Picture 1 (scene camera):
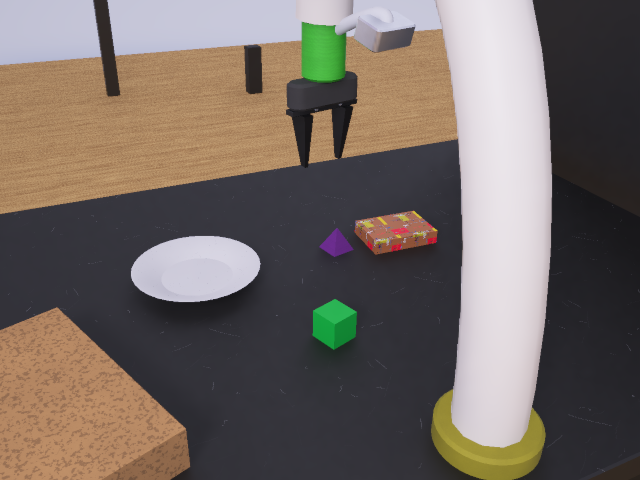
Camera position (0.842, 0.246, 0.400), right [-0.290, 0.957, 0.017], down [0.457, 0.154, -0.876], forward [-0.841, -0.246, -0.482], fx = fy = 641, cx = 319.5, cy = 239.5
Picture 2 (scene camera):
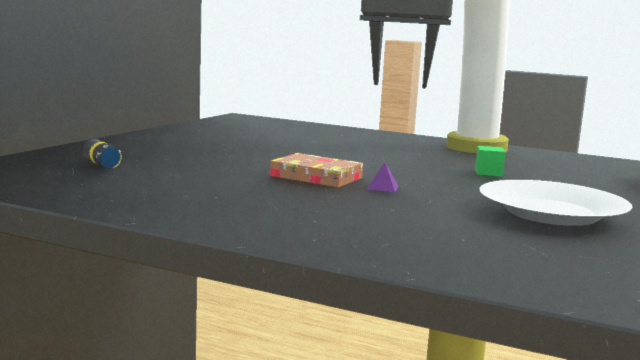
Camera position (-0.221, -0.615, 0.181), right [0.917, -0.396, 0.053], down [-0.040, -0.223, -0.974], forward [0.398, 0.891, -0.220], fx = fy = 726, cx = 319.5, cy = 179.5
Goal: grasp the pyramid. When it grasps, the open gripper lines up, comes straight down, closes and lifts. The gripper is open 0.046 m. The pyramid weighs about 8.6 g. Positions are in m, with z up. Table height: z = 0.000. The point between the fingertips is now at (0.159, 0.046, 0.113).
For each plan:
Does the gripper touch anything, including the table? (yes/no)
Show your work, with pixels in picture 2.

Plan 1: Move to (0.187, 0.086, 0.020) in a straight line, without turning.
Path of the gripper's tip: (399, 86) to (397, 165)
Height above the table: 0.113 m to 0.020 m
Nothing is in the way.
Answer: no
